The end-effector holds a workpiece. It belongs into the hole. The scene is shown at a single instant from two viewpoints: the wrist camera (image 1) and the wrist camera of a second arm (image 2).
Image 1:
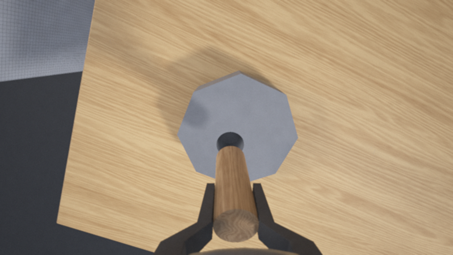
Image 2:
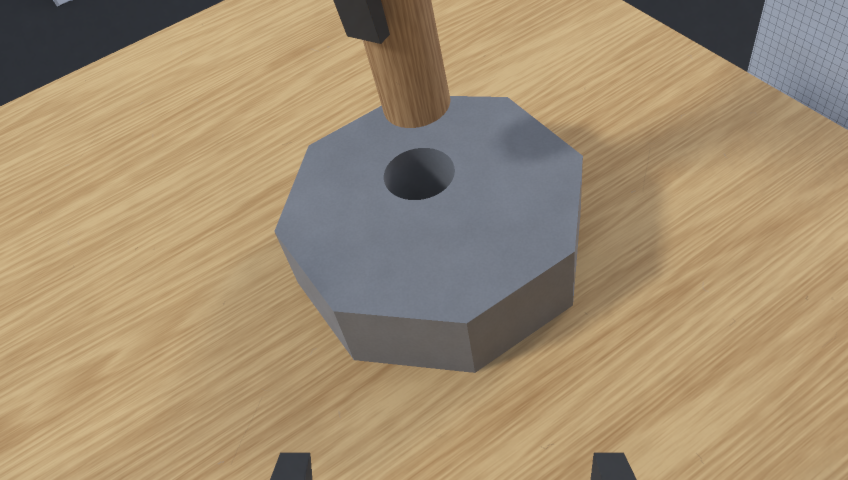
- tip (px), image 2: (416, 104)
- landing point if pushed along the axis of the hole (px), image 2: (430, 176)
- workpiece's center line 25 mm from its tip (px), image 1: (232, 180)
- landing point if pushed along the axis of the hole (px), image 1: (229, 140)
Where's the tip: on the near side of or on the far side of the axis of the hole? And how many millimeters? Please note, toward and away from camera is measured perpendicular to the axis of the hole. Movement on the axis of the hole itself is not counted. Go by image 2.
near side, 2.6 mm
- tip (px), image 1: (230, 158)
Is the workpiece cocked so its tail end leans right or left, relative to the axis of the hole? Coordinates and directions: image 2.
left
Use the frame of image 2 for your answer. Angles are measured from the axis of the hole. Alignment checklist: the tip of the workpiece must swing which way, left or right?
left
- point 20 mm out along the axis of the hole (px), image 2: (410, 130)
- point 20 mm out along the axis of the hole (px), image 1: (230, 155)
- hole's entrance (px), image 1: (230, 144)
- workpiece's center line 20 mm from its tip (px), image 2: (404, 51)
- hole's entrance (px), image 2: (419, 173)
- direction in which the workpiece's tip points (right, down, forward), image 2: [0.17, 0.61, 0.77]
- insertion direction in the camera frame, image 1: [0.00, -0.36, 0.93]
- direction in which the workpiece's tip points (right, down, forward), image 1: [-0.02, -0.38, 0.92]
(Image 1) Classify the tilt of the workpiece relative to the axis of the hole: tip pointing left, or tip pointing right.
left
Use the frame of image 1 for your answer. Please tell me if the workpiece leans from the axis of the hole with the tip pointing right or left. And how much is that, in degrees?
left, 2 deg
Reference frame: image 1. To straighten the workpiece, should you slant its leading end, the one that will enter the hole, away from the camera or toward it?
away
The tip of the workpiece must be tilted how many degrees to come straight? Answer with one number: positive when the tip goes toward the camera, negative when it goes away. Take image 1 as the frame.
-2°
